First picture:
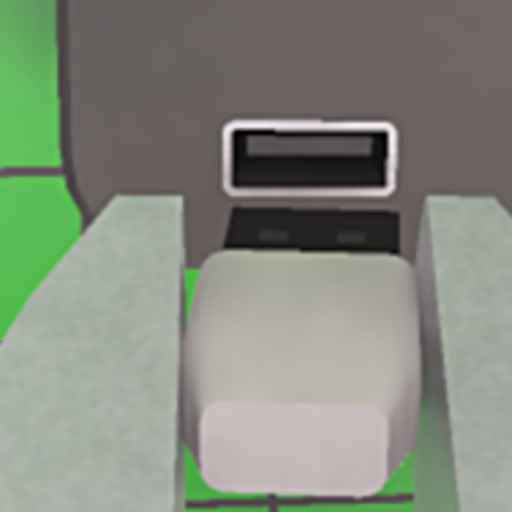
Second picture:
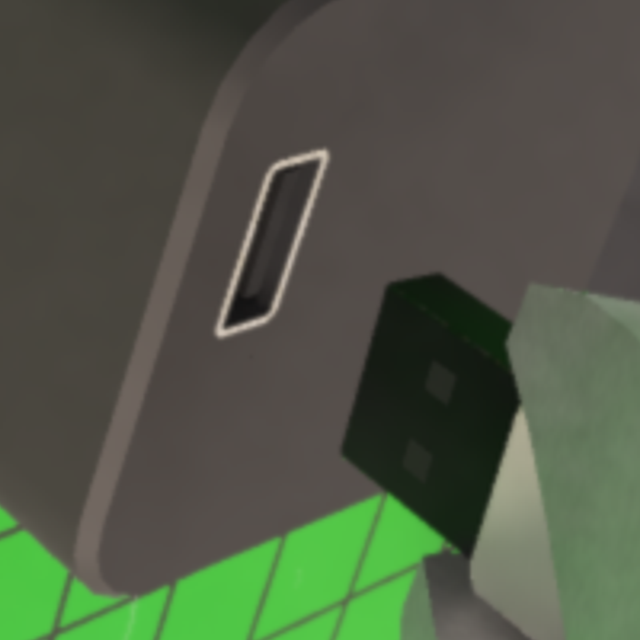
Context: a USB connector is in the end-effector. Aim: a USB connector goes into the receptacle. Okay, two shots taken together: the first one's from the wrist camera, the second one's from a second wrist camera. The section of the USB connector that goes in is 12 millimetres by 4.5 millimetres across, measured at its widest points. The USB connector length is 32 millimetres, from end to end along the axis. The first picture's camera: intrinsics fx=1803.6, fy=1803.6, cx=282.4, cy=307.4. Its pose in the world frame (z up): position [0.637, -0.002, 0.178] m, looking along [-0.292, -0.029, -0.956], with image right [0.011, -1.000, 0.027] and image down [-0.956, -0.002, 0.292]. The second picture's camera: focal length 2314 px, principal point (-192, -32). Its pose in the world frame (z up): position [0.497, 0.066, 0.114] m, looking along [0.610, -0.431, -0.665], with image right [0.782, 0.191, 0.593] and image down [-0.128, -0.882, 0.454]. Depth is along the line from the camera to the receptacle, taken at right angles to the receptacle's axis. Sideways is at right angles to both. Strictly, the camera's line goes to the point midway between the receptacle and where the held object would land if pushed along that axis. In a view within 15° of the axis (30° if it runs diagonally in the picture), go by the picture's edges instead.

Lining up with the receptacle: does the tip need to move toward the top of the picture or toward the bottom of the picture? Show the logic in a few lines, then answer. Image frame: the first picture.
Tip at (315, 236), receptacle at (309, 159)
Gap along the axis ≈ 12.2 mm
Pushed straight in, it lands at (308, 196)
Its miss has a component of 37.7 px toward the bottom of the picture
Scale that way ≈ 12.61 px/mm
Offset = 37.7 / 12.61 = 3.0 mm
Final answer: Up
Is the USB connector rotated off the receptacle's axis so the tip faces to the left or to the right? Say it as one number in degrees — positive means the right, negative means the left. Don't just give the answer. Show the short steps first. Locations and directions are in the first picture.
Tip at (315, 236)
30 mm back along its center line: (295, 434)
If it were straight, that would be at (339, 374)
The difference has a component of 43.3 px to the left
At about 17.92 px/mm, that's 43.3 / 17.92 = 2.4 mm
Its back end leans asin(2.4 / 30) = 5° that way, so its tip points to the right
Final answer: 5
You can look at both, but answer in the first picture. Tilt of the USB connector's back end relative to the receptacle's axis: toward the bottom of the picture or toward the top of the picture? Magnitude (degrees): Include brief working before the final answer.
Tip at (315, 236)
30 mm back along its center line: (295, 434)
If it were straight, that would be at (339, 374)
The difference has a component of 61.8 px toward the bottom of the picture
At about 16.87 px/mm, that's 61.8 / 16.87 = 3.7 mm
Its back end leans asin(3.7 / 30) = 7° that way, so its tip points toward the top of the picture
Final answer: Down, 7°
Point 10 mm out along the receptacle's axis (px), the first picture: (315, 188)
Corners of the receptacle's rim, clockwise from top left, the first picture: (230, 128), (389, 129), (387, 189), (229, 188)
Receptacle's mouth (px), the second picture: (271, 243)
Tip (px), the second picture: (387, 362)
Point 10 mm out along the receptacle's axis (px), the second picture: (390, 331)
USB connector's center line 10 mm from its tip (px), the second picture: (512, 456)
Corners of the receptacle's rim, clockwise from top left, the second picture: (273, 169), (323, 155), (269, 314), (220, 330)
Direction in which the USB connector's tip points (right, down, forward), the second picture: [-0.51, -0.39, 0.77]
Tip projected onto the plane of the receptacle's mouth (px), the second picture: (240, 252)
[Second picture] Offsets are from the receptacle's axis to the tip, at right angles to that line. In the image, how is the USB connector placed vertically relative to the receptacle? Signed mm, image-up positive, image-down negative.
-1.6 mm
